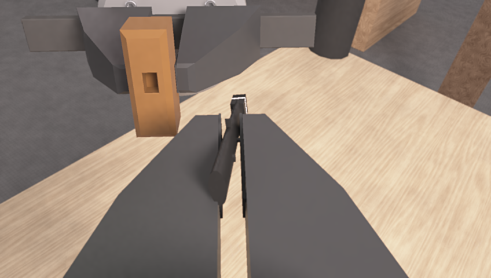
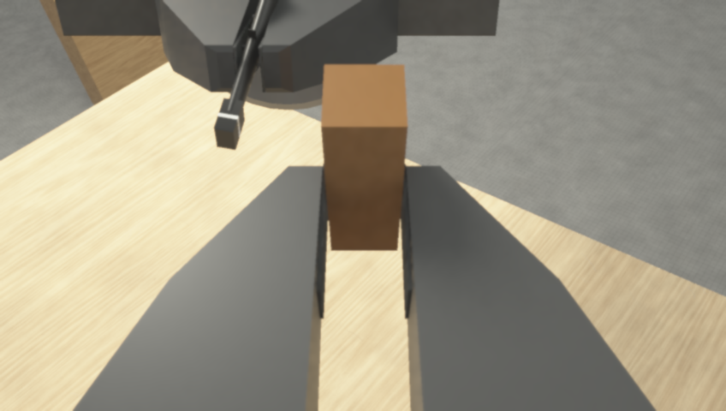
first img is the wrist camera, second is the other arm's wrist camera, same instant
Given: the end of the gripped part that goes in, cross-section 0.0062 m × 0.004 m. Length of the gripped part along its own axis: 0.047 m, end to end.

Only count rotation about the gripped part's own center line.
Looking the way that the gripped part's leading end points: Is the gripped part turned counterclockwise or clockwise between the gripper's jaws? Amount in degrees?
6° counterclockwise
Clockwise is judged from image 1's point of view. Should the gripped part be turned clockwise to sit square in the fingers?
yes
